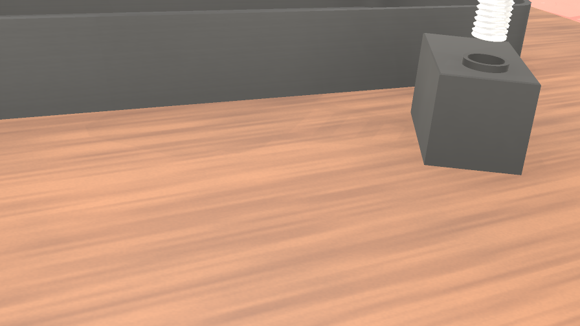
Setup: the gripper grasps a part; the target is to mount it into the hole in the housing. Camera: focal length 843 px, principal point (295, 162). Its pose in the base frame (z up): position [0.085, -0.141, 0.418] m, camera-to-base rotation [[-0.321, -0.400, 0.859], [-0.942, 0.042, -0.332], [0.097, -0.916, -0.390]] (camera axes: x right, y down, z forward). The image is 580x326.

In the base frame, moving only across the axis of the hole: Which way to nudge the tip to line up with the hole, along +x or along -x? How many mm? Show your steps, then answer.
Move right ≈ 0.5 mm, along [-0.55, -0.84, 0.00]
Move to the far side ≈ 2.1 mm, along [0.84, -0.55, 0.00]
x: 0.5 × -0.55 + 2.1 × 0.84 = 1.5 mm
=> 1.5 mm +x

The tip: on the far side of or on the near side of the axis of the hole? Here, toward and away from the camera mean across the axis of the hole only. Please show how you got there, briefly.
Tip at (488, 37), hole at (486, 59)
Gap along the axis ≈ 6.8 mm
Pushed straight in, it lands at (484, 60)
Its miss has a component of 1.9 px to the near side
Scale that way ≈ 0.9 px/mm
Offset = 1.9 / 0.9 = 2.1 mm
=> Near side

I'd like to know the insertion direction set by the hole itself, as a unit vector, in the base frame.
[0.00, 0.00, -1.00]

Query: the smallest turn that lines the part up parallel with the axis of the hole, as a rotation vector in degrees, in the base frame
[-1, 0, 0]

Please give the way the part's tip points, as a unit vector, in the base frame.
[0.01, 0.02, -1.00]

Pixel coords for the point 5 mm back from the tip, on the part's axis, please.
(492, 19)

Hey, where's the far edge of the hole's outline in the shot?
(487, 54)

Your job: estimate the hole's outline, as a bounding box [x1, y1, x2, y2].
[467, 53, 505, 64]

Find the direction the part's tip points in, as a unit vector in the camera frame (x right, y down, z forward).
[-0.11, 0.91, 0.39]

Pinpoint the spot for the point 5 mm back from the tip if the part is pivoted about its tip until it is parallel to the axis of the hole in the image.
(492, 19)
